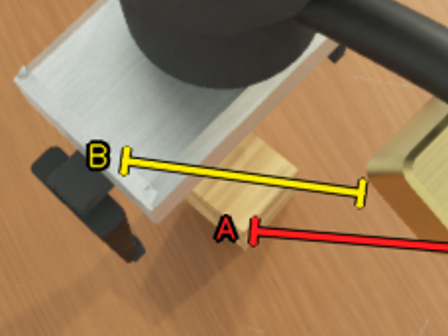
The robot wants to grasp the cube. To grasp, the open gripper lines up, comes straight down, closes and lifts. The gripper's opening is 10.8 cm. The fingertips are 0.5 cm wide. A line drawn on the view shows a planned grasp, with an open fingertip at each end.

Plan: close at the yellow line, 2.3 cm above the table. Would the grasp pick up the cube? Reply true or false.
true
